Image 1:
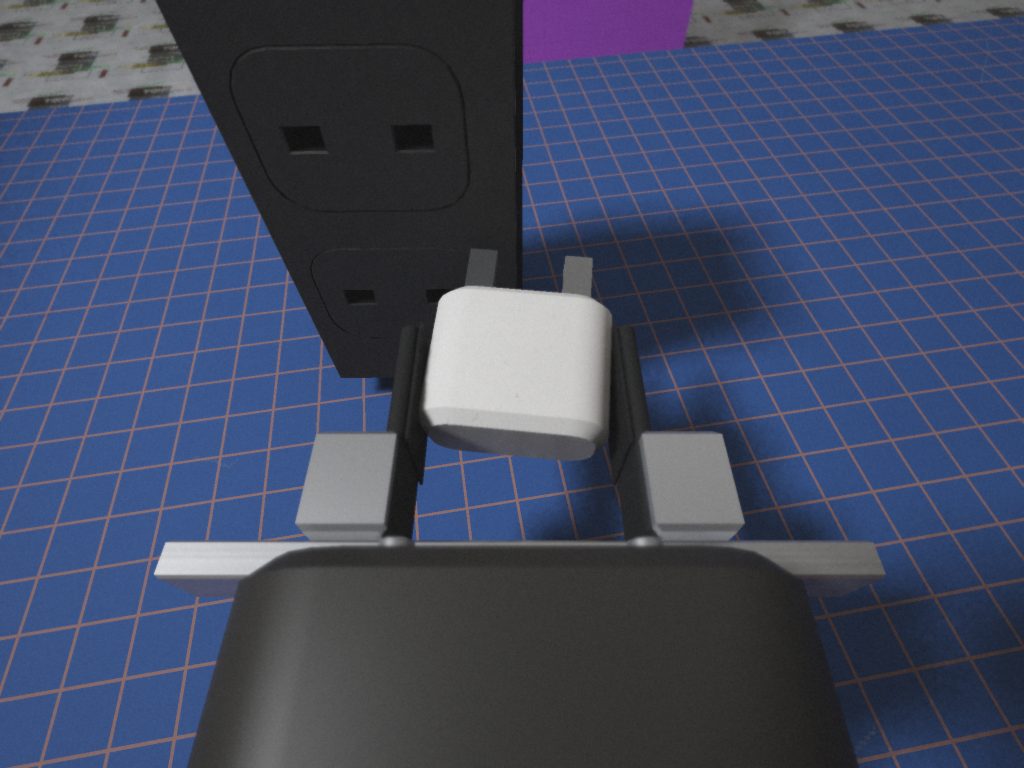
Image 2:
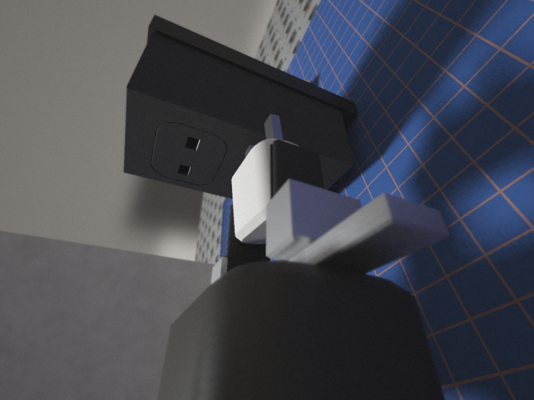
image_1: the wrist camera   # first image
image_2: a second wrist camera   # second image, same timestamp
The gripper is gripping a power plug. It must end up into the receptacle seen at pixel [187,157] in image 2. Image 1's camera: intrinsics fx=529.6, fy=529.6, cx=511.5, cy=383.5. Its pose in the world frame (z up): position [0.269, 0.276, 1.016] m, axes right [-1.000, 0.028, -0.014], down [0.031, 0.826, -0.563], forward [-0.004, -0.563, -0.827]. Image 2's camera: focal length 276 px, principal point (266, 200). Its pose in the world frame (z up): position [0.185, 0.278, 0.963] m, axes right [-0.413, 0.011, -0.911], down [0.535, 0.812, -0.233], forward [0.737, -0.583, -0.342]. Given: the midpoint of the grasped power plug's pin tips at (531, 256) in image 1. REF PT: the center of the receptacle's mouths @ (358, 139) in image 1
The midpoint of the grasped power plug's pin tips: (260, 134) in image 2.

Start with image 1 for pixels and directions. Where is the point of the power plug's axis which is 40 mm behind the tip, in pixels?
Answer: (514, 415)
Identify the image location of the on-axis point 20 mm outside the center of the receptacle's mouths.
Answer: (340, 203)
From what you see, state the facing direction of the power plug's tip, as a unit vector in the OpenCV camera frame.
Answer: [0.10, -0.91, 0.41]
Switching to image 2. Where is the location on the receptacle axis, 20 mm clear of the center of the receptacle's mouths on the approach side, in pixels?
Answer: (181, 188)
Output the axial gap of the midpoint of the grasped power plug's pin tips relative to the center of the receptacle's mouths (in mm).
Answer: 5 mm
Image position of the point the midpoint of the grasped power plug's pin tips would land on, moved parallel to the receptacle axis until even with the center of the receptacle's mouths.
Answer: (260, 126)
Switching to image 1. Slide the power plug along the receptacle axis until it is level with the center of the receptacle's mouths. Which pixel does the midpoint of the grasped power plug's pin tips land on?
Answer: (530, 242)
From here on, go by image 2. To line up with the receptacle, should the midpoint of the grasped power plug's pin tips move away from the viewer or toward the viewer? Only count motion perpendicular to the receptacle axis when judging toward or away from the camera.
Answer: Away
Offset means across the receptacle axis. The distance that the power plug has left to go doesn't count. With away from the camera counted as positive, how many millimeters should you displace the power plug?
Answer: 29 mm
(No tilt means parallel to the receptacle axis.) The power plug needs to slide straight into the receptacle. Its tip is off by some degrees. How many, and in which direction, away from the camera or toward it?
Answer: 8 degrees, toward the camera.
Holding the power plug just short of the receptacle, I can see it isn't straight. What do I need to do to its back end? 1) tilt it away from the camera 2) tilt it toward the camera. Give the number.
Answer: 2
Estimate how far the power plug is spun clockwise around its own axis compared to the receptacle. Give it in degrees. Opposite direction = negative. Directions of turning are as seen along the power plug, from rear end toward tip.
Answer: 1
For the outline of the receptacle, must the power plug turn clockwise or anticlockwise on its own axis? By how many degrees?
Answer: Anticlockwise, 1°
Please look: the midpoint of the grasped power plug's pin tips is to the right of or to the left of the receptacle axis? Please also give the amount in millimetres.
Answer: Right, 33 mm
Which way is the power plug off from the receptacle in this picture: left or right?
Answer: right
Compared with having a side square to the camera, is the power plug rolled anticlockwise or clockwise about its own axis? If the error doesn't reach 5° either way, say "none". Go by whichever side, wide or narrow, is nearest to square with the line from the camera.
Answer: Clockwise
